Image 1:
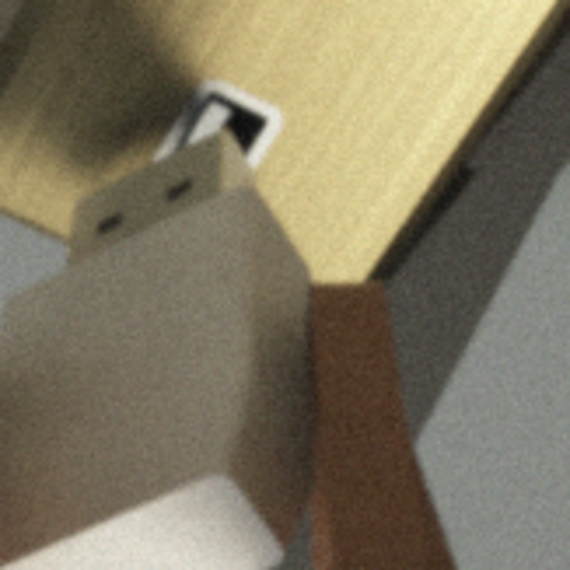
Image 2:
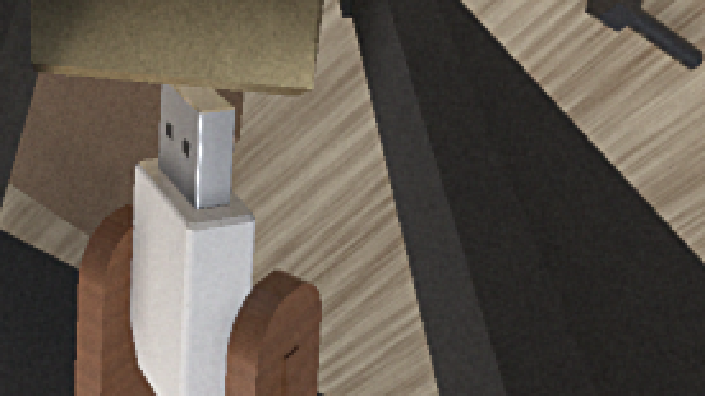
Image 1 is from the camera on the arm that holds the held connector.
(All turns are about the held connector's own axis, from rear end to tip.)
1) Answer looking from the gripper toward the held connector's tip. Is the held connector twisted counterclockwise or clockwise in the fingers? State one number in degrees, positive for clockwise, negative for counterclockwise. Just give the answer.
-29.4
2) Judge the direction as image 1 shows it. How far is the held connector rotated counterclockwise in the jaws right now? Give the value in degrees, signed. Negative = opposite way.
+29.4
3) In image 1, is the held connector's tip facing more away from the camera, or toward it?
Away
